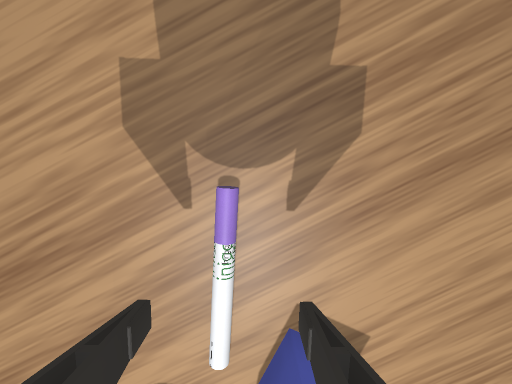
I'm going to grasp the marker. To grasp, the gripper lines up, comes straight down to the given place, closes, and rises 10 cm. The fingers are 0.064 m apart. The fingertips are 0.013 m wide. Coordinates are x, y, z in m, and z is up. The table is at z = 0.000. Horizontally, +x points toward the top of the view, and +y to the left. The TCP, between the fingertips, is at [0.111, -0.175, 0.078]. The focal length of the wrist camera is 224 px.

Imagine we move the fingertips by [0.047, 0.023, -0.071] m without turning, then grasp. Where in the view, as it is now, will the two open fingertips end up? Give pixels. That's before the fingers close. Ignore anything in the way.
[158, 187] and [247, 189]

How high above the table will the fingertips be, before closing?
0.008 m

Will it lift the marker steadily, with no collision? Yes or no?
Yes

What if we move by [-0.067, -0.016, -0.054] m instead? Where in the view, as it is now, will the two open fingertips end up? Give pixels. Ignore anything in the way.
[213, 349] and [302, 350]

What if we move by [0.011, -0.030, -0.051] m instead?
[231, 245] and [329, 246]

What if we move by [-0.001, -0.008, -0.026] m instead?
[186, 281] and [302, 283]
